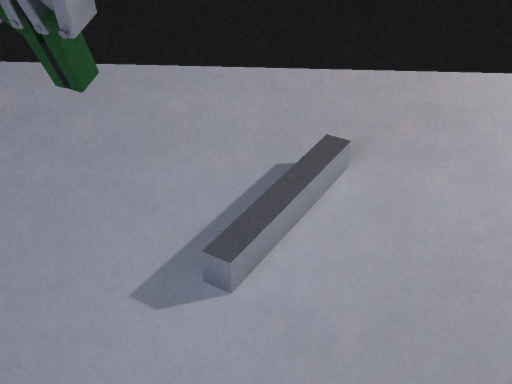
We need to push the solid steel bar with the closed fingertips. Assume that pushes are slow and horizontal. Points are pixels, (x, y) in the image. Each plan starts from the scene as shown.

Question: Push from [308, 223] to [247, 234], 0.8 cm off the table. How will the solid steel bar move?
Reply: It slides, and turns clockwise by about 15° (seen from above).

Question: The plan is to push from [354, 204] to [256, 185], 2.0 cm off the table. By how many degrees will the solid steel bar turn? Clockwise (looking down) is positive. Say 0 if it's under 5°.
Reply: -19

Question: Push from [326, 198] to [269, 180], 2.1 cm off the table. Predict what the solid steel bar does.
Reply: It slides, and turns counterclockwise by about 25° (seen from above).

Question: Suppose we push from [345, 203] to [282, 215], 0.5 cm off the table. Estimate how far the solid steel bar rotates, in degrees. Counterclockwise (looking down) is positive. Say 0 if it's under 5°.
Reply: 0

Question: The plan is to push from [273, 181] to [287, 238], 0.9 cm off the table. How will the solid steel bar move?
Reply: It slides, and turns counterclockwise by about 10° (seen from above).

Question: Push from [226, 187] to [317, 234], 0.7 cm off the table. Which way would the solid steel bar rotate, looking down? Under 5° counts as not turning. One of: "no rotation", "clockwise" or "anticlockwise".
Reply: anticlockwise

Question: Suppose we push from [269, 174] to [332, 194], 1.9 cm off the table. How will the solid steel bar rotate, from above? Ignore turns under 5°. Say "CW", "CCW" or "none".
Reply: CW

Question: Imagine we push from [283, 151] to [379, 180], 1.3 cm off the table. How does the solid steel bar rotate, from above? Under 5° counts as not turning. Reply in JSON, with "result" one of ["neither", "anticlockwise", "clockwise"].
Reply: {"result": "clockwise"}
